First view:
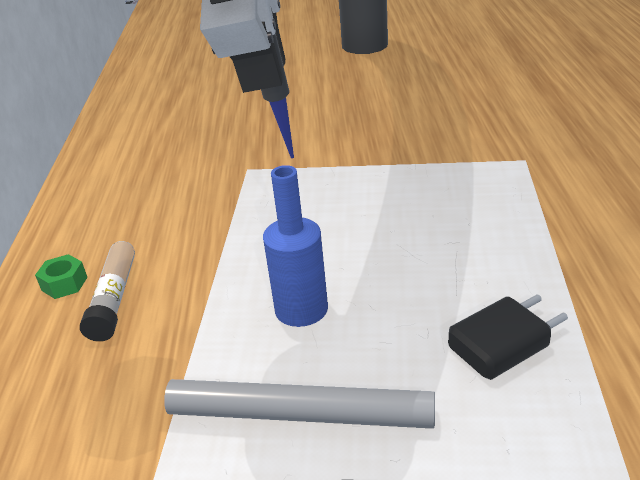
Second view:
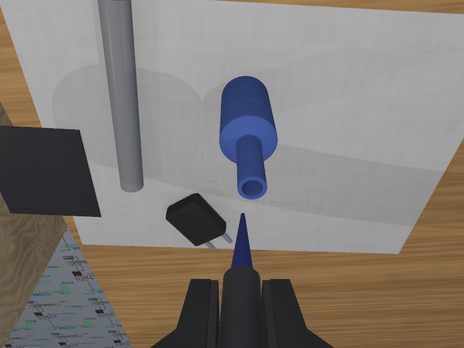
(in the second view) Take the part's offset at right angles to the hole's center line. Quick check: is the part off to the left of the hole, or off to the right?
It's off to the left.
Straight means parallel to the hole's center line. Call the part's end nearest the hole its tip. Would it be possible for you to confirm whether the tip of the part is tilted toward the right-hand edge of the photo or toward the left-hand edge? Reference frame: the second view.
It is tilted toward the right-hand edge.
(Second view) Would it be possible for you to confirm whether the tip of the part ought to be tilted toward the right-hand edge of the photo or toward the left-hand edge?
It ought to be tilted toward the left-hand edge.
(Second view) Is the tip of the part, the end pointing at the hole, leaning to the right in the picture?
Yes
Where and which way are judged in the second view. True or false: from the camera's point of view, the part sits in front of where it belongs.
False
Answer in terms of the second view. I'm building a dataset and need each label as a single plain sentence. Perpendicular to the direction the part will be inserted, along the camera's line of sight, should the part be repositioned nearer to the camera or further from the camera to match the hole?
It should be repositioned nearer to the camera.
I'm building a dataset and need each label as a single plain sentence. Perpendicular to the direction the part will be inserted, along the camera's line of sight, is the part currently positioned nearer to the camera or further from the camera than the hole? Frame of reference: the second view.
It is positioned further from the camera.
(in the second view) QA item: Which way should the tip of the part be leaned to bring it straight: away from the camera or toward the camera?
The tip should be leaned 6° toward the camera.
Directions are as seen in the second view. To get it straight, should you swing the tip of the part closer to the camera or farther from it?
closer
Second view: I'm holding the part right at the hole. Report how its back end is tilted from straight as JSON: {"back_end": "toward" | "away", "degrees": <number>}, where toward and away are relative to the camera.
{"back_end": "toward", "degrees": 6}
